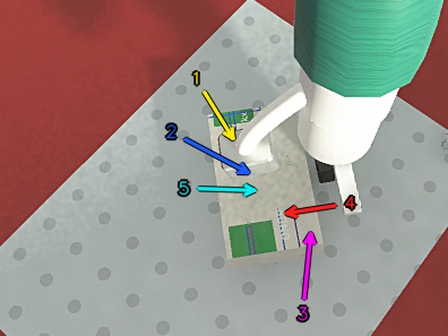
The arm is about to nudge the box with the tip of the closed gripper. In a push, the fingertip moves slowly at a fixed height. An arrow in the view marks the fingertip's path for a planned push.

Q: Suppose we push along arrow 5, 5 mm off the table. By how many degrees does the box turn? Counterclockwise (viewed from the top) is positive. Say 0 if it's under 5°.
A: 0
